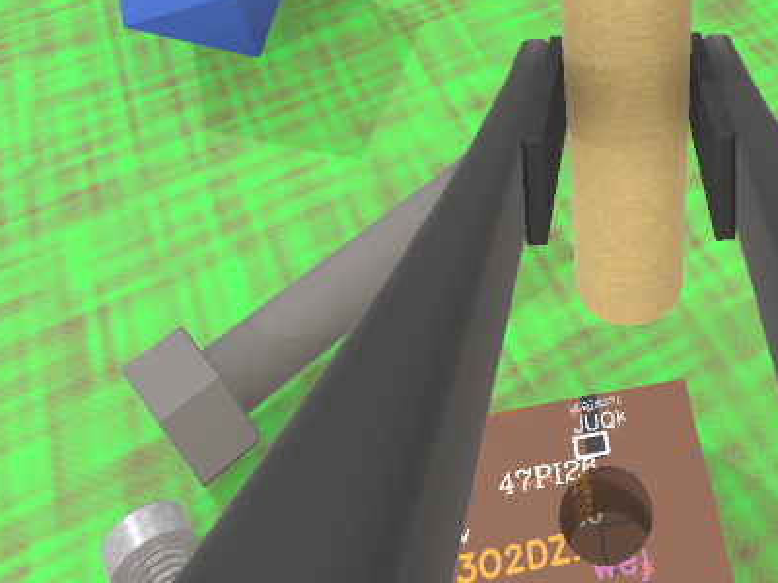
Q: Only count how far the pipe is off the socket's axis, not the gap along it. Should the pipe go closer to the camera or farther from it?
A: Closer
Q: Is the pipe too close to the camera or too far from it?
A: Too far
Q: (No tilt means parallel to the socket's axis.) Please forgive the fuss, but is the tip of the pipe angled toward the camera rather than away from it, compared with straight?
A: Yes
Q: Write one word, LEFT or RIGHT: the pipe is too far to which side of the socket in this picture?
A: RIGHT
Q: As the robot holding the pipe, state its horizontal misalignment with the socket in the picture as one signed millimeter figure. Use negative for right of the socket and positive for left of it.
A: -5.6 mm
